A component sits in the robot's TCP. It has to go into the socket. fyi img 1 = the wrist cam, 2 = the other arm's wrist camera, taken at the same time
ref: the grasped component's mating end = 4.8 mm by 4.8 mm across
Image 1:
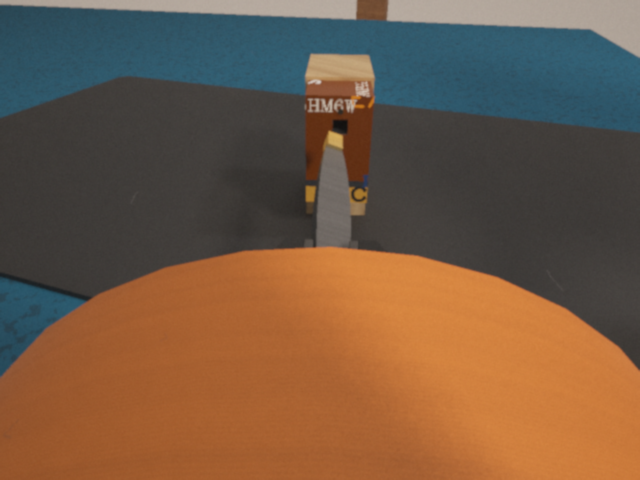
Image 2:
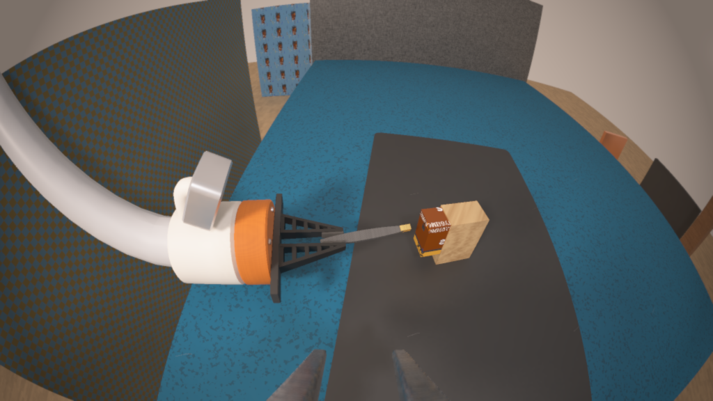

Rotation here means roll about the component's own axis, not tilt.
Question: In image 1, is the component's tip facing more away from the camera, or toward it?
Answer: away
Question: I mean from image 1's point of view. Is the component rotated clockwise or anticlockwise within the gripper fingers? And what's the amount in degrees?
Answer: clockwise, 19.6°
